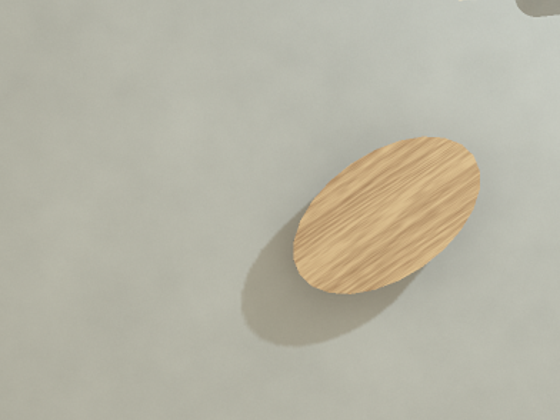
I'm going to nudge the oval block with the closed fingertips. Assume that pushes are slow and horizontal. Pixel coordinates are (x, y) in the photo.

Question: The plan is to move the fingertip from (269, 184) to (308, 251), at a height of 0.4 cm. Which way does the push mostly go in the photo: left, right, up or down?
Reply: down

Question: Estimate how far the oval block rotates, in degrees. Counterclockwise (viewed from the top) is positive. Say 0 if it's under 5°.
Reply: 18
